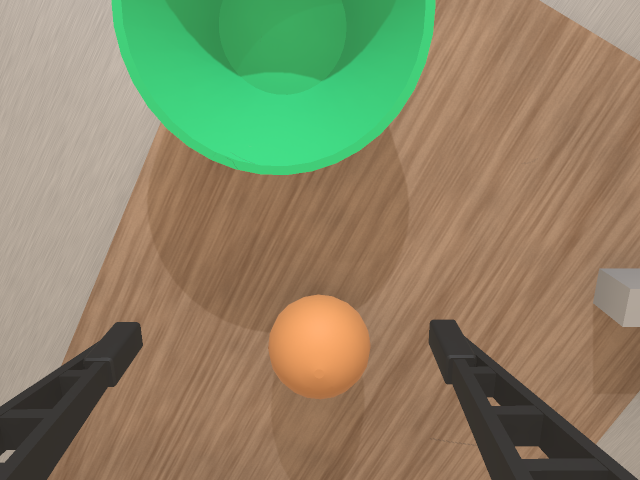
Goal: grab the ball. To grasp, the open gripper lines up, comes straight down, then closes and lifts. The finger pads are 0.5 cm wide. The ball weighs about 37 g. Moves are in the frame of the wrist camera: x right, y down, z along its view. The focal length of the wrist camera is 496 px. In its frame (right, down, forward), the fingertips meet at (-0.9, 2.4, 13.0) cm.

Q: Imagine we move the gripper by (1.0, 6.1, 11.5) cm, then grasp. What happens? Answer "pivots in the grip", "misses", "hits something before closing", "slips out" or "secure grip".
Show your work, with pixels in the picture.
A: Open fingertips: (245, 413) and (397, 412)
Their height above the table: 3.1 cm
Way in: clear.
Between the pads: nothing. They close 0.7 cm to the side of it.
Answer: misses

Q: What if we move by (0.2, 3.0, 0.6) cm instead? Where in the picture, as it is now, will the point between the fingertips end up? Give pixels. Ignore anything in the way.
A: (293, 437)

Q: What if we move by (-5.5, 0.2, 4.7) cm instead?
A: (140, 313)

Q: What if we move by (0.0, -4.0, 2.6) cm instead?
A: (291, 191)
